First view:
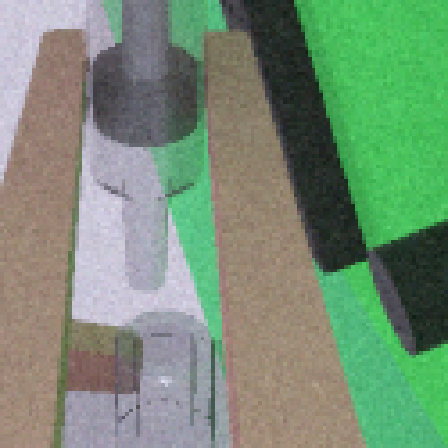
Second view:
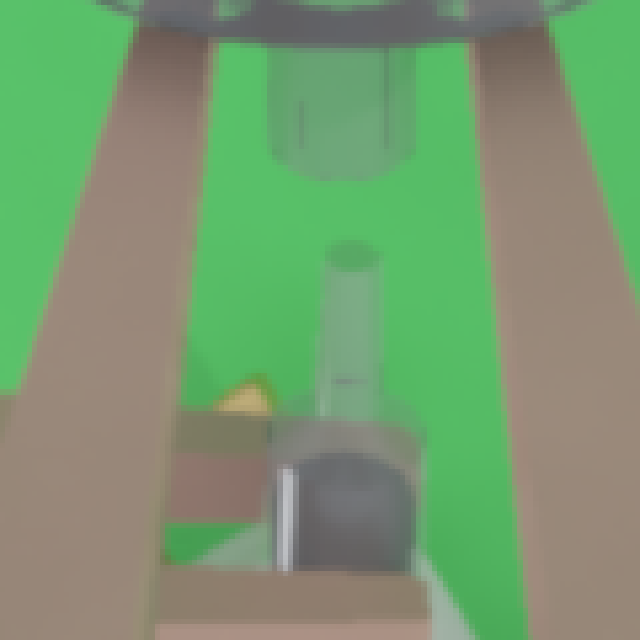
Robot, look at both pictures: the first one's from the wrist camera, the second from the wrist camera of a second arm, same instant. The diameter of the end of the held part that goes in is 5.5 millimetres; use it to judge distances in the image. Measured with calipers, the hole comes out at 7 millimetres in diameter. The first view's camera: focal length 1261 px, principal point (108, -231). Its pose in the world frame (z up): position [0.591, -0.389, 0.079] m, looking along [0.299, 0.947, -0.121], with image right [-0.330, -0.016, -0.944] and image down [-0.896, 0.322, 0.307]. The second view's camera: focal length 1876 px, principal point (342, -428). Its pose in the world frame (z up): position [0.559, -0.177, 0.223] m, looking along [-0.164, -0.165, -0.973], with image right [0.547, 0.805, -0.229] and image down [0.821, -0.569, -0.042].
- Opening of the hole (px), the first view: (164, 343)
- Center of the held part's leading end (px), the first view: (146, 279)
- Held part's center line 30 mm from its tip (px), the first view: (145, 53)
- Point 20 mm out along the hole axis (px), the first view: (163, 197)
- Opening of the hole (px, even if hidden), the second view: (342, 145)
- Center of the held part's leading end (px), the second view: (352, 255)
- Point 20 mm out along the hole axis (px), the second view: (342, 370)
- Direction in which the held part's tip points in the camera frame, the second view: [0.03, -0.98, -0.21]
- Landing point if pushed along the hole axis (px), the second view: (352, 159)
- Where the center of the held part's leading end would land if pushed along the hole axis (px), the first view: (146, 338)
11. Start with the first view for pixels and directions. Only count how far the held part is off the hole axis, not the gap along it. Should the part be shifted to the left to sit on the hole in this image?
No
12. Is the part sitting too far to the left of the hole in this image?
Yes
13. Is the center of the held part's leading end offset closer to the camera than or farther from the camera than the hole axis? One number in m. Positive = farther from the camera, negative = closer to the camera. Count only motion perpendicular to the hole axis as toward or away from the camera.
+0.0008
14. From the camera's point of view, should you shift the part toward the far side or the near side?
The near side
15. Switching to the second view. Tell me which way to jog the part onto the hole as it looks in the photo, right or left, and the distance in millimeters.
Left, 0.8 millimeters
